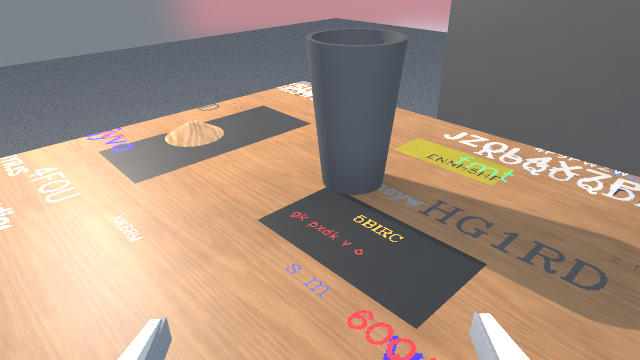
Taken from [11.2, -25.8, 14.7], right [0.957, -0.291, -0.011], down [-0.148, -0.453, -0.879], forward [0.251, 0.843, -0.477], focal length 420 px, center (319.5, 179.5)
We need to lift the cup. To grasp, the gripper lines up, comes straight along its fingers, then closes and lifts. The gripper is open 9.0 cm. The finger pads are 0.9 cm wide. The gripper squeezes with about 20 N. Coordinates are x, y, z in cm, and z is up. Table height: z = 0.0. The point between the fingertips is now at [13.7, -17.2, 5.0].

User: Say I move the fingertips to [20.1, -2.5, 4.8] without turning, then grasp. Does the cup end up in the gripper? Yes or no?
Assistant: No
